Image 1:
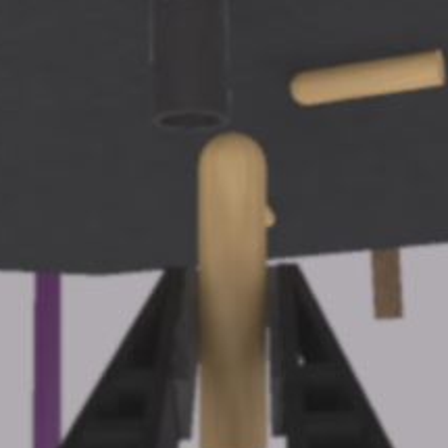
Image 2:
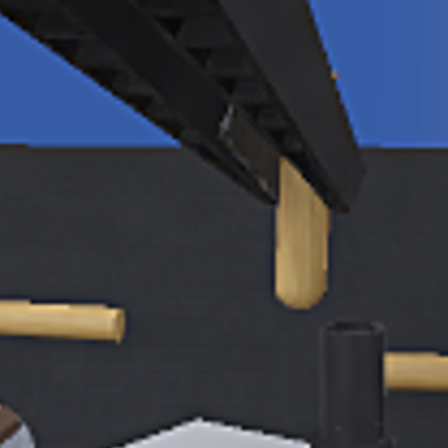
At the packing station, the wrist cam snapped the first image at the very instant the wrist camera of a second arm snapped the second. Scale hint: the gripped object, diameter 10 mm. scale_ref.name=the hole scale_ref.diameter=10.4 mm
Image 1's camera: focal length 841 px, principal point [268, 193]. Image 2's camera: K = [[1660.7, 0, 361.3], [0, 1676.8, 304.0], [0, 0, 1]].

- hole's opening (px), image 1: [191, 121]
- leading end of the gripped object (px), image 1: [232, 133]
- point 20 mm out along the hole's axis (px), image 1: [193, 242]
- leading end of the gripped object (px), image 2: [298, 308]
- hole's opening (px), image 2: [353, 327]
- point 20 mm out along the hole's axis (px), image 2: [355, 228]
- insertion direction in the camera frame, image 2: [-0.02, 0.98, 0.21]
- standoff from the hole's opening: 4.8 mm
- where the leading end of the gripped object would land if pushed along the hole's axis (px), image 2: [298, 332]
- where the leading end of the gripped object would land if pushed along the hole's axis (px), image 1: [231, 103]
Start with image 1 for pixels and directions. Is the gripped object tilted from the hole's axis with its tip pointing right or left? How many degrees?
right, 1.4°
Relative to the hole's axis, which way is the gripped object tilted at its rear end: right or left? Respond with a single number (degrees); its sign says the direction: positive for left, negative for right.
+1.4
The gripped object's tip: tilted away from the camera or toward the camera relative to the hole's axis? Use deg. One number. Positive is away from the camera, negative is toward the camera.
-2.1
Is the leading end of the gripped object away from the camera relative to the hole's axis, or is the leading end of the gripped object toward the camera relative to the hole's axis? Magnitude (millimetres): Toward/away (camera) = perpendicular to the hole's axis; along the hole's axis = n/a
toward, 10.2 mm
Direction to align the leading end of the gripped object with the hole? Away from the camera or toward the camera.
away
